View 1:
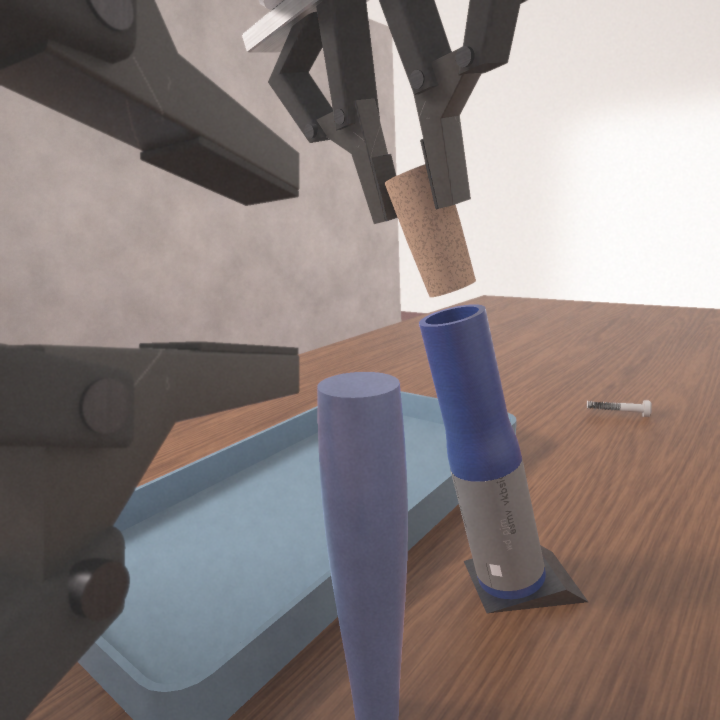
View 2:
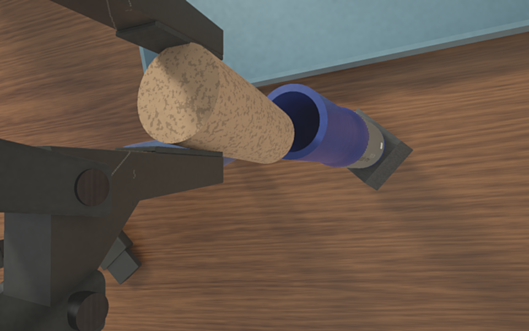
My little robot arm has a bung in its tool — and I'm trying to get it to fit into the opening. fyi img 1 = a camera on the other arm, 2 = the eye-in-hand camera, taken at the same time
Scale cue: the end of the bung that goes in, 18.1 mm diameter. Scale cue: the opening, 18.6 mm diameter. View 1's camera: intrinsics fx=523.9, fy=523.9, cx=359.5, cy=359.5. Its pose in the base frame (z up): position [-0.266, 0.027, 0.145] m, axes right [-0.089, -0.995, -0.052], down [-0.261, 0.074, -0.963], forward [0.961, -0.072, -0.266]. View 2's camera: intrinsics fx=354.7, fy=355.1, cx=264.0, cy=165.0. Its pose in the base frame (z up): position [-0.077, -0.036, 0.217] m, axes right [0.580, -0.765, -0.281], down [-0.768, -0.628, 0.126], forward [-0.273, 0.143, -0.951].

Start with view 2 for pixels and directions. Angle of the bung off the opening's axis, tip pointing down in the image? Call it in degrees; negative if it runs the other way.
6

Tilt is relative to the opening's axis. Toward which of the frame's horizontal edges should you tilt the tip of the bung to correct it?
Toward the top edge

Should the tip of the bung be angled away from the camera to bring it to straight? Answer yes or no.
yes

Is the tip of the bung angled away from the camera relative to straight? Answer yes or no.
no

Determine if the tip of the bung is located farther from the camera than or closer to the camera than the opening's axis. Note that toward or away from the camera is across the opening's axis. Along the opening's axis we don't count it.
Farther
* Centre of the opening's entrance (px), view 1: x=451, y=315
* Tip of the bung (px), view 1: x=452, y=288
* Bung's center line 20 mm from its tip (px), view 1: x=432, y=229
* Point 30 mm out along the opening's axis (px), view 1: x=431, y=228
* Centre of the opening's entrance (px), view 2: x=290, y=121
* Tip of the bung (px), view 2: x=267, y=135
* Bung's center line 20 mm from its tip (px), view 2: x=230, y=117
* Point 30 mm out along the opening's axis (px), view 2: x=240, y=105
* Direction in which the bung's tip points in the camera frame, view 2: [0.44, 0.13, 0.89]
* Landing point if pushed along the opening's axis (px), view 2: x=281, y=138
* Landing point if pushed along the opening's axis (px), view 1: x=459, y=317

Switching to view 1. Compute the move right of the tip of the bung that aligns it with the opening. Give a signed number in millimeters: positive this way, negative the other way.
-2.2

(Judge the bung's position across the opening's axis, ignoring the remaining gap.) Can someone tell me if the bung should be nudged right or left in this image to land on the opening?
It should be nudged left.

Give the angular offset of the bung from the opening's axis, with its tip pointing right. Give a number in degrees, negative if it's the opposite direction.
6

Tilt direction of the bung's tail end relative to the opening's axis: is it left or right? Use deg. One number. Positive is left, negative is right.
6
